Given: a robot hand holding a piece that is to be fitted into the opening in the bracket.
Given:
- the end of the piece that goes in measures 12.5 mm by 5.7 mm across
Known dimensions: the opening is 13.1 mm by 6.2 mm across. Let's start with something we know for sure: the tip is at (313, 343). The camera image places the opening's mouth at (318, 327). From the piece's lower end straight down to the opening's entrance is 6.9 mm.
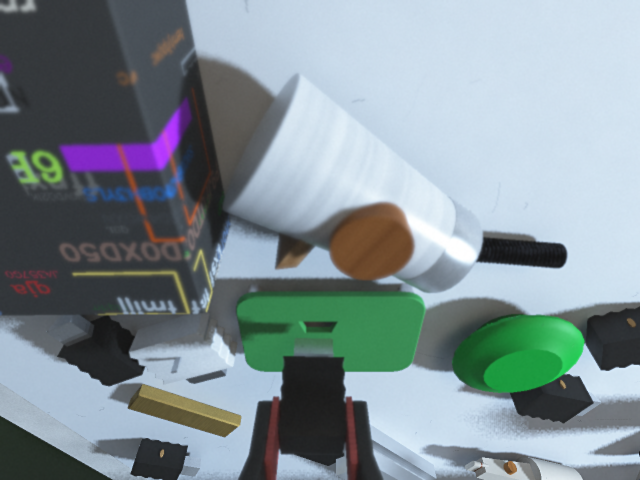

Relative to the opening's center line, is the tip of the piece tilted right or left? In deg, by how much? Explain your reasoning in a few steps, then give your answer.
Tip at (313, 343)
30 mm back along its center line: (312, 433)
If it were straight, that would be at (312, 433)
The difference has a component of 0.0 px right
At about 3.6 px/mm, that's 0.0 / 3.6 = 0.0 mm
Its tail end leans asin(0.0 / 30) = 0° that way
Final answer: 0°
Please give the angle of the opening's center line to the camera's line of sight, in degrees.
52°
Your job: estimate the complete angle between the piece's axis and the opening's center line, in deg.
0°
